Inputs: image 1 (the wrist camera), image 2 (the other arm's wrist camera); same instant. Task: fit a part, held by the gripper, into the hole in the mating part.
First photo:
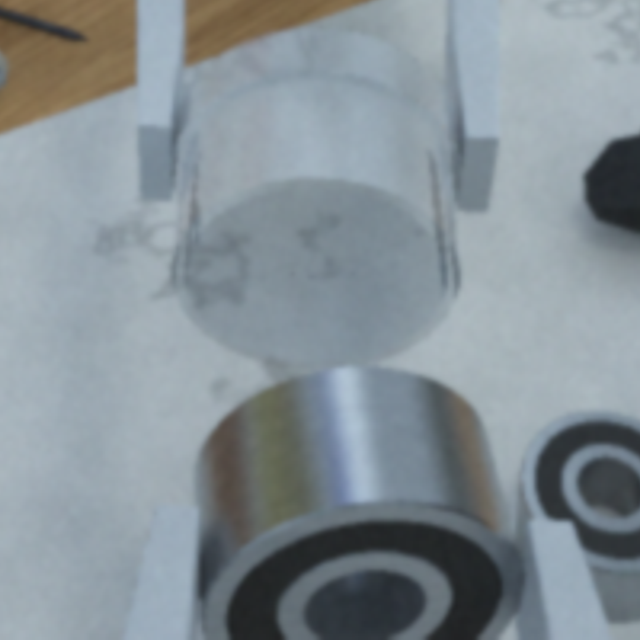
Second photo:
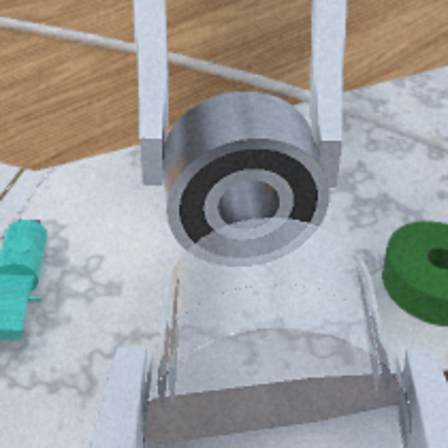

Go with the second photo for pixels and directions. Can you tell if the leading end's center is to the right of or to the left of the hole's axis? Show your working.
Leading end at (249, 205), hole at (269, 303)
Gap along the axis ≈ 24.5 mm
Pushed straight in, it lands at (252, 301)
Its miss has a component of 17.1 px to the left
Scale that way ≈ 6.15 px/mm
Offset = 17.1 / 6.15 = 2.8 mm
Answer: Left
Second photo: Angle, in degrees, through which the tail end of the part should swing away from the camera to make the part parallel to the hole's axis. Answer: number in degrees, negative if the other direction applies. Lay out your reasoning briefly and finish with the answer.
Leading end at (249, 205)
10 mm back along its center line: (241, 170)
If it were straight, that would be at (248, 172)
The difference has a component of 3.3 px nearer to the camera
At about 4.23 px/mm, that's 3.3 / 4.23 = 0.8 mm
Its tail end leans asin(0.8 / 10) = 5° that way, so its leading end points further from the camera
Answer: 5
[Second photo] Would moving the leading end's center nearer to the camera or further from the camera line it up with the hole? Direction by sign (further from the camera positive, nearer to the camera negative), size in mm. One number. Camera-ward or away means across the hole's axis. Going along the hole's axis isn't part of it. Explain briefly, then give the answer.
The second photo: leading end at (249, 205), hole at (269, 303)
The first photo: leading end at (342, 469), hole at (315, 279)
Let g be the gap along the axis, d the offset away from the second photo's camera, and s the offset to the right in the second photo
s ≈ -2.8 mm
In the second photo it looks 17.3 mm out along the axis: 0.69 g - 0.73 d - 0.01 s = 17.3
In the first photo it looks 18.8 mm out along the axis: 0.77 g + 0.63 d - 0.07 s = 18.8
Solving: g = 24.5 mm, d = -0.5 mm
Answer: 0.5
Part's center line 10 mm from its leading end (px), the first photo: (357, 559)
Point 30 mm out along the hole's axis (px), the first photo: (314, 520)
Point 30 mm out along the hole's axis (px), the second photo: (262, 188)
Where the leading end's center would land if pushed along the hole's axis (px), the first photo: (339, 278)
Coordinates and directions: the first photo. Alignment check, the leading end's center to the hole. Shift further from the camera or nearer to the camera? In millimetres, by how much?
0.2 mm further
